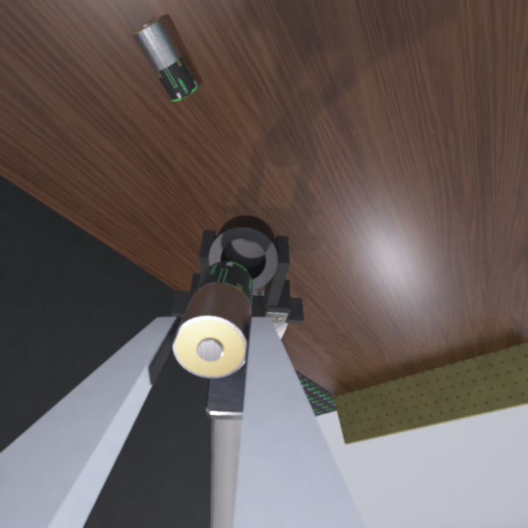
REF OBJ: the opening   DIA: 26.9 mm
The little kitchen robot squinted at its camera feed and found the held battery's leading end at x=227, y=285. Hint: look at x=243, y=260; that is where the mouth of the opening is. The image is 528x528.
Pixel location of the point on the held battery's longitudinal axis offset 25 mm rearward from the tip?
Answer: x=220, y=311
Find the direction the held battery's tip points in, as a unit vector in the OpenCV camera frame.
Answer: [0.00, -0.37, 0.93]
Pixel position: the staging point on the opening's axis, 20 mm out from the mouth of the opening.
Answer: x=240, y=274
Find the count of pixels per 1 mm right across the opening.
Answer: 1.7
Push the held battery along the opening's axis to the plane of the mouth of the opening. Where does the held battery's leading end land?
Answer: x=232, y=263
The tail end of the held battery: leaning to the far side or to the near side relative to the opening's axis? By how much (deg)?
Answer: 0°
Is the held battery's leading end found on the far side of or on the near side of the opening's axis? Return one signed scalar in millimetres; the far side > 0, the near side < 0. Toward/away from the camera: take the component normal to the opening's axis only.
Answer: 3
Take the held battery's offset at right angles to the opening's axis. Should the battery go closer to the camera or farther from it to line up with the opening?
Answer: Closer
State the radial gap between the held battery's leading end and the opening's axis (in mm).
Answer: 6
